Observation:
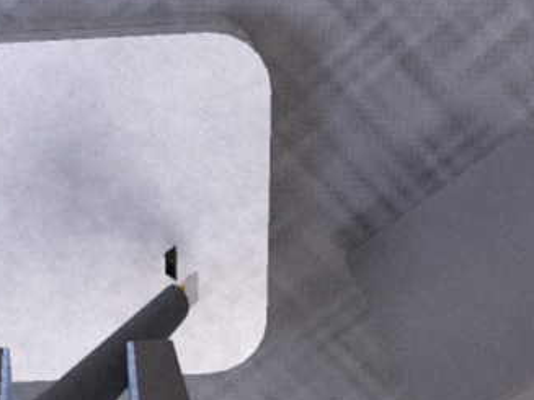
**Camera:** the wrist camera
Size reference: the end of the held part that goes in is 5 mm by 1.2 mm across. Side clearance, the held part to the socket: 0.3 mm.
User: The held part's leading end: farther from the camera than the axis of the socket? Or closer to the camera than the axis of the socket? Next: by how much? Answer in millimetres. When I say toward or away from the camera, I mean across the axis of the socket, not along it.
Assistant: farther, 2.0 mm
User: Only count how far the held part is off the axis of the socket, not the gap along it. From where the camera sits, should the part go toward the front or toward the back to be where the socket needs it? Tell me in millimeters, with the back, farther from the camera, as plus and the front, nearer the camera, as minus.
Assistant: -2.0 mm
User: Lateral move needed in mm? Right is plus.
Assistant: -2.7 mm
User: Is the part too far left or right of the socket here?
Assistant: right
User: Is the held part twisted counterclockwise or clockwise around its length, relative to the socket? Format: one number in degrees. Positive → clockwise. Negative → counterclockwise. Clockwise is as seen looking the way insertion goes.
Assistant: 0
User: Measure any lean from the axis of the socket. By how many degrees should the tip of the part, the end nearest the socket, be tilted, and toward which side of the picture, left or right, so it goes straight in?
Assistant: 31° to the left
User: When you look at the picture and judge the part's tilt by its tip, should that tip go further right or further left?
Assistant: The tip should go further left.
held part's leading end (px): (194, 284)
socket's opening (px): (170, 263)
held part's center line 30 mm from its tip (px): (90, 389)
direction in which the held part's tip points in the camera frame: [0.52, -0.37, 0.77]
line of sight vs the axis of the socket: 27°
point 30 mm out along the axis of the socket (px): (192, 372)
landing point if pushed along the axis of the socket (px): (191, 271)
